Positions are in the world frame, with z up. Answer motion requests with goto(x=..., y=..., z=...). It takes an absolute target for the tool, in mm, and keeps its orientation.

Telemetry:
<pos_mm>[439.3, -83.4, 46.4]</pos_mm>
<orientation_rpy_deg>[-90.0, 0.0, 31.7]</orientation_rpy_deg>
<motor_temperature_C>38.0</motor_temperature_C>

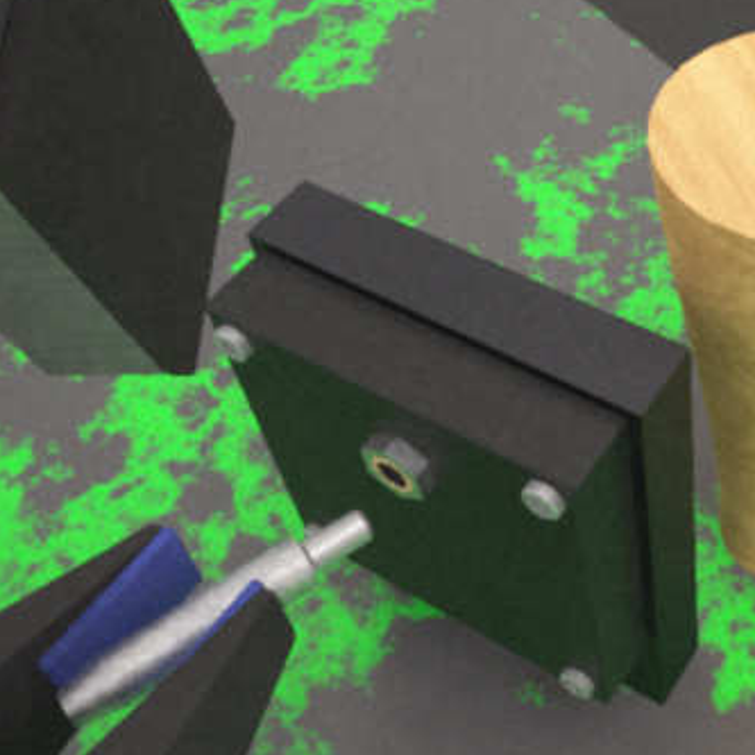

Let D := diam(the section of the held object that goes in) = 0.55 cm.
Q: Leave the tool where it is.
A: goto(x=439.3, y=-83.4, z=46.4)
